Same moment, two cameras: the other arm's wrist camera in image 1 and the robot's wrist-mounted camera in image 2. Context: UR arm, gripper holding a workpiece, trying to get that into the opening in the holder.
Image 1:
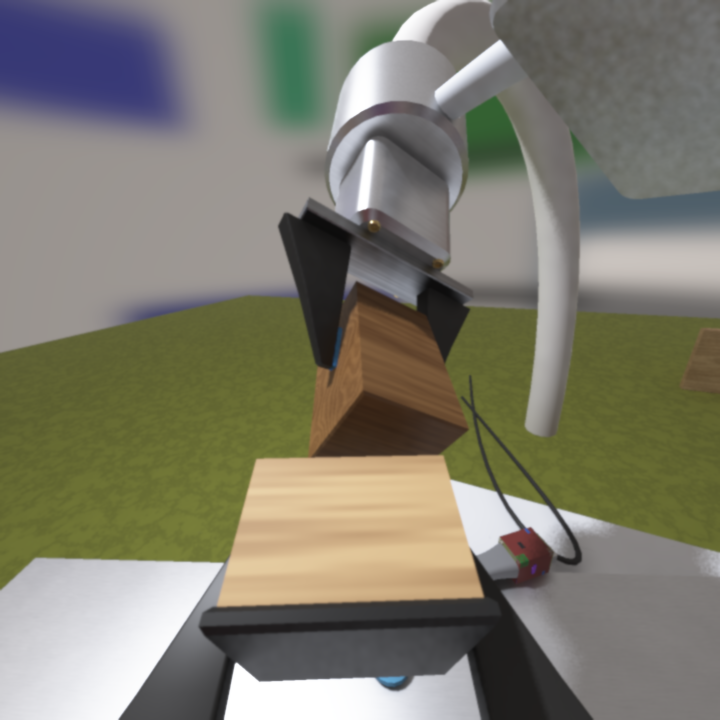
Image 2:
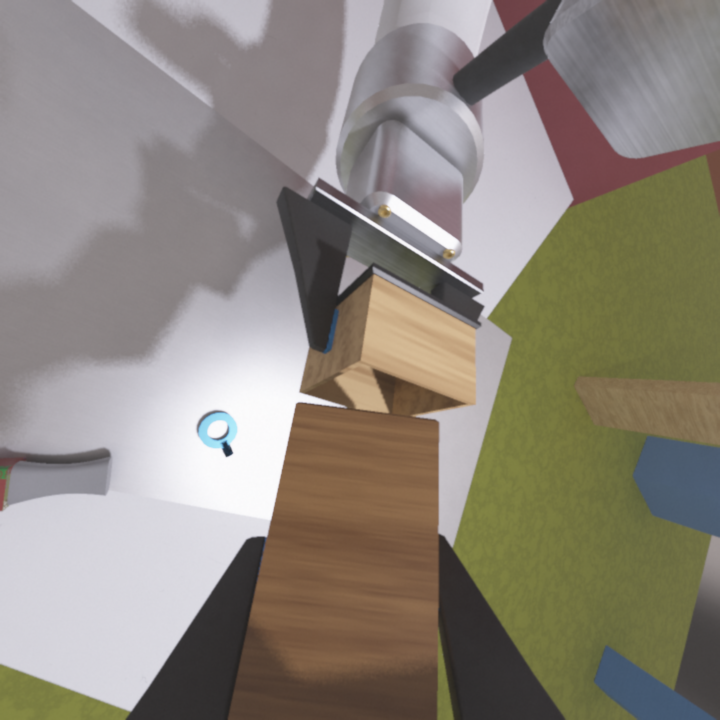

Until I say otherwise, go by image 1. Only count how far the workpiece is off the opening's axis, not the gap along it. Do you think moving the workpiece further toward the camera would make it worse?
Yes
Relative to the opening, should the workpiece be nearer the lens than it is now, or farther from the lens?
Farther
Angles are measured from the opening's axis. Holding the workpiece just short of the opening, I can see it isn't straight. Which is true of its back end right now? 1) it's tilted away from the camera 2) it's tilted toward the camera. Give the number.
2
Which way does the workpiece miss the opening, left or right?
right
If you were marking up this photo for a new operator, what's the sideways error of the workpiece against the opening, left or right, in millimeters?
Right, 11.0 mm
